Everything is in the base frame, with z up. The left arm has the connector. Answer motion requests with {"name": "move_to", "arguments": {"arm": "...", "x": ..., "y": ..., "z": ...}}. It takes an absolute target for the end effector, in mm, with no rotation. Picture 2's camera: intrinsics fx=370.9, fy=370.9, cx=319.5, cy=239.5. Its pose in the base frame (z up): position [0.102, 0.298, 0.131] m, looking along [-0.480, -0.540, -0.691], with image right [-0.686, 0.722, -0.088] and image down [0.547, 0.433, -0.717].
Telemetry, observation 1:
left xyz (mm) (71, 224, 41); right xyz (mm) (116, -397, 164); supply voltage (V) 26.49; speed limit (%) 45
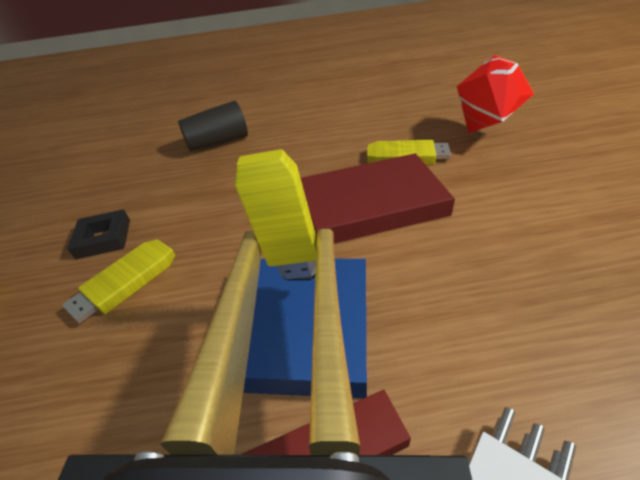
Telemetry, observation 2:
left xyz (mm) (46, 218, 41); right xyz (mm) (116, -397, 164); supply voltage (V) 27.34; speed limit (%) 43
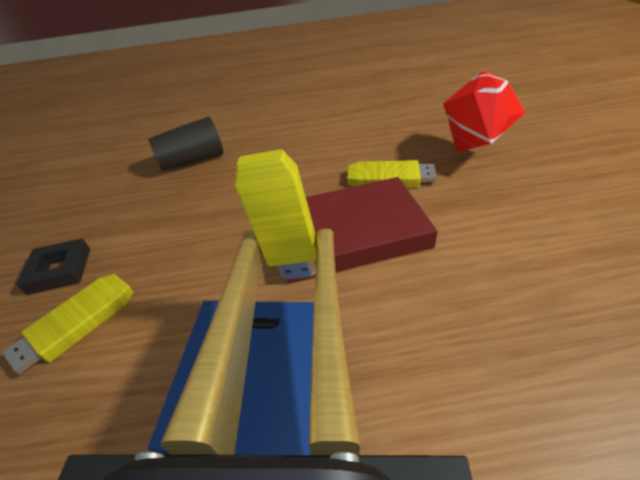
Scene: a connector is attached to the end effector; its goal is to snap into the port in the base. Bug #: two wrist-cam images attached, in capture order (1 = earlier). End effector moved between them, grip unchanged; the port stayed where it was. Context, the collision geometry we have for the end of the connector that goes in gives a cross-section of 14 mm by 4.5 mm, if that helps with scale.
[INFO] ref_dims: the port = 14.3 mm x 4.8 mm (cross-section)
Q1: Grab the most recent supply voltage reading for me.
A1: 27.34 V
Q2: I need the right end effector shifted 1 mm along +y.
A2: {"name": "move_to", "arguments": {"arm": "right", "x": 116, "y": -396, "z": 164}}
